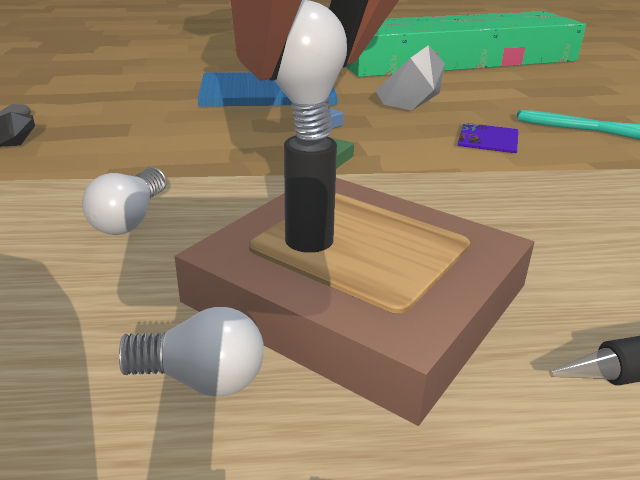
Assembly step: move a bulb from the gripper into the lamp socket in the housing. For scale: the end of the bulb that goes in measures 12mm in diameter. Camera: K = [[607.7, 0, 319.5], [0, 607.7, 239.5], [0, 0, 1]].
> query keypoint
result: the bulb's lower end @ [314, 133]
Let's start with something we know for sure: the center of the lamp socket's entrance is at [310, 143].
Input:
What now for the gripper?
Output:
Tilt the bulb's rear end 7.7° to the right and 2.7° away from the viewer, pivoting on its bottom. Move the bulb 1 mm to the left and 1 mm toward the viewer. Then guide it straight in.
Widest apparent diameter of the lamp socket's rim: 42 px
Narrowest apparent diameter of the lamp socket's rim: 16 px
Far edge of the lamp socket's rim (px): [310, 135]
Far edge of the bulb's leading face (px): [314, 125]
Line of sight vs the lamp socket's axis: 67.9°
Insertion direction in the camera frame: [-0.02, 0.86, 0.52]
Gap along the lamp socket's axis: 3 mm
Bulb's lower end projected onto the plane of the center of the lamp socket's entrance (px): [314, 141]
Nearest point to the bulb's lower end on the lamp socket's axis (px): [310, 134]
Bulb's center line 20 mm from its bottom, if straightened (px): [315, 69]
